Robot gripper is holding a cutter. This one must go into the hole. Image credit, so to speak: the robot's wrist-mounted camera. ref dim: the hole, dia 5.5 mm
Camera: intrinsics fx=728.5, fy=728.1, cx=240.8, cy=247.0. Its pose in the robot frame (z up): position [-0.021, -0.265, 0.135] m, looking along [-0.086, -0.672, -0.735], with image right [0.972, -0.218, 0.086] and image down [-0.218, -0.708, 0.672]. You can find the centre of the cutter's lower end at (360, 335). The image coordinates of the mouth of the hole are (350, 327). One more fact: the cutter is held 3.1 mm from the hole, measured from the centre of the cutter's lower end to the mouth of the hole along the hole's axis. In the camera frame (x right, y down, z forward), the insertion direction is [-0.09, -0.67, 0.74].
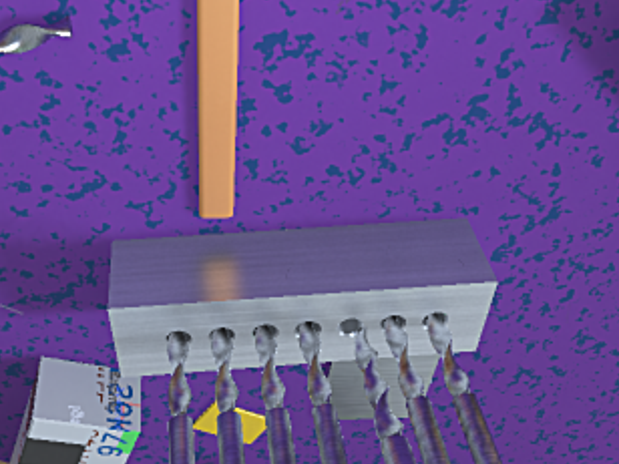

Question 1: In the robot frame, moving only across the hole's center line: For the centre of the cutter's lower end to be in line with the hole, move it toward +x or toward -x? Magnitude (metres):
-x, 0.0018 m
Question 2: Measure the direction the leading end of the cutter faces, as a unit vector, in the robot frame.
[0.00, -0.35, -0.94]
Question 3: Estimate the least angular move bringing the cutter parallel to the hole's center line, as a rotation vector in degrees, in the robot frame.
[21, 0, 0]
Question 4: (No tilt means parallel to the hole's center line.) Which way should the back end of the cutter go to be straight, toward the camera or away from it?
Away from the camera, by 21°.
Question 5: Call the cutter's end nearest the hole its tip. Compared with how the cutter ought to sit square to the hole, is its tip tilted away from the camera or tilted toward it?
Away from the camera
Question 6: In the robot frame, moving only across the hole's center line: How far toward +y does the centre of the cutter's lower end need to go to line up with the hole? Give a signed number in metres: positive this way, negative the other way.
-0.0002
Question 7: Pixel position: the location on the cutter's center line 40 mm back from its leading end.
(393, 442)
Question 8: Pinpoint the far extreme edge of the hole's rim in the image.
(352, 334)
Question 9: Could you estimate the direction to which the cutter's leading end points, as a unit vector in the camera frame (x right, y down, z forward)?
[0.00, -0.38, 0.92]
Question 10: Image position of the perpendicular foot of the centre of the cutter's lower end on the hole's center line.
(353, 337)
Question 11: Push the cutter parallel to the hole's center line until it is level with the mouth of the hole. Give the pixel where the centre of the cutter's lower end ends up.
(358, 325)
